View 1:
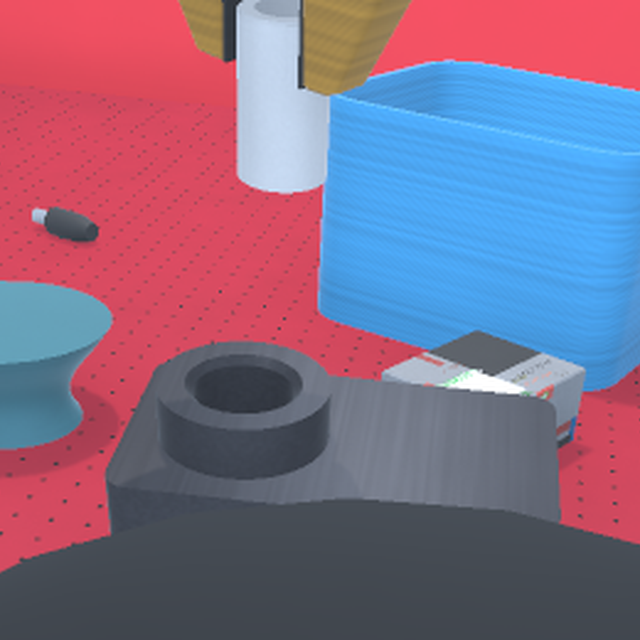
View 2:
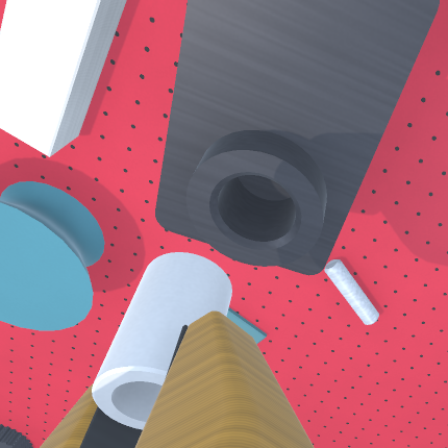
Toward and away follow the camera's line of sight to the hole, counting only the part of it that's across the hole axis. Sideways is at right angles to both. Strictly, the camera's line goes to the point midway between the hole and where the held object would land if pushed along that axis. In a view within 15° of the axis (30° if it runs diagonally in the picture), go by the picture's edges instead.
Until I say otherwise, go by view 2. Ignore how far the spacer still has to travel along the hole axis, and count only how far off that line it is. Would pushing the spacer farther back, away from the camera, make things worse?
No

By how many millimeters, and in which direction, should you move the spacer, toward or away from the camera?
5.5 mm away from the camera

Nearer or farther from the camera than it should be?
nearer

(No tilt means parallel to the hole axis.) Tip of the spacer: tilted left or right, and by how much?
Left by 2°

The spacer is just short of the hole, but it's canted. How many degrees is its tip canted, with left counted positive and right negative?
+2°

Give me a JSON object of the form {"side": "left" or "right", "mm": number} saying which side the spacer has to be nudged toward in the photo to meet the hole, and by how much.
{"side": "right", "mm": 7.9}
